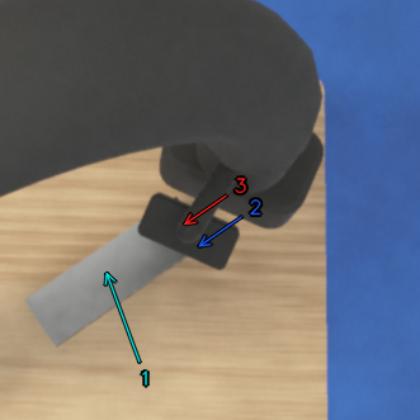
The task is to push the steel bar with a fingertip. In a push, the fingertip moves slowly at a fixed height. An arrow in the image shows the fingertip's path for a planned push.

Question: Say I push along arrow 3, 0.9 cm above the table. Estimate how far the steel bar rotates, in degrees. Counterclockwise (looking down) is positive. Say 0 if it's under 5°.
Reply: 0
